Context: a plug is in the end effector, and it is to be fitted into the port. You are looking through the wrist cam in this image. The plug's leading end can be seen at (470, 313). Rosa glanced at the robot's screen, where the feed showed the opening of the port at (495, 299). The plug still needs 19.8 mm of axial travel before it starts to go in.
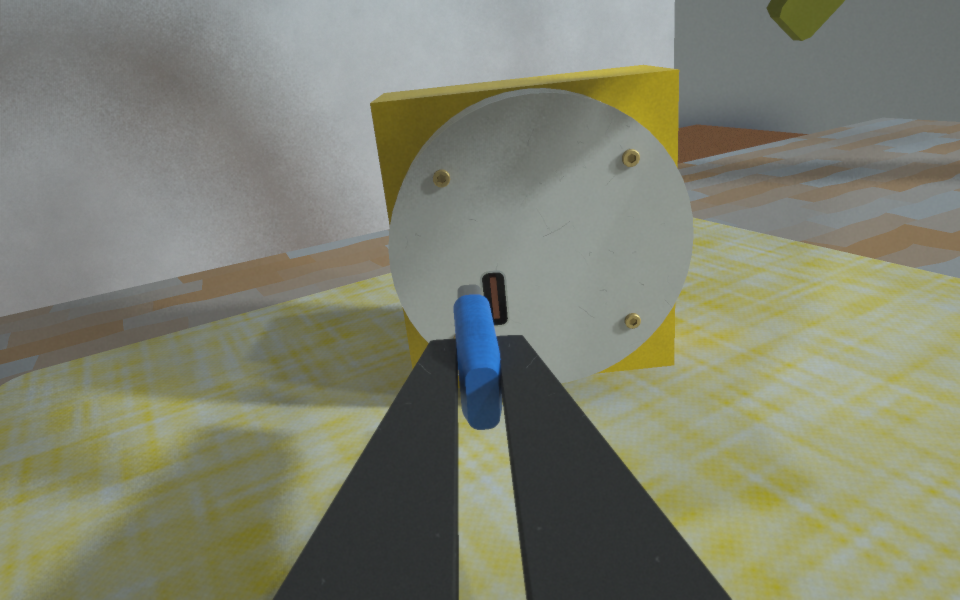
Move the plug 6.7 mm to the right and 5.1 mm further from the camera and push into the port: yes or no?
No. Tilt the plug's tail end 2° to the left and 3° nearer to the camera, pivoting on its tip. Roll it 3° anticlockwise, as seen from its tail end. Then make that move, and slide it straight in.
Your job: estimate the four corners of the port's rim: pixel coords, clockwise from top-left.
(481, 273), (503, 271), (508, 324), (486, 326)
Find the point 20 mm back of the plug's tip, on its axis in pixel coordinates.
(476, 353)
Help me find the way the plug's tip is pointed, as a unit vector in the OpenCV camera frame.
[-0.08, -0.42, 0.90]
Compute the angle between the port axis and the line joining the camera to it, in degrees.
22
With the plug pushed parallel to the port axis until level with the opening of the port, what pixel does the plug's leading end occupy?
(469, 284)
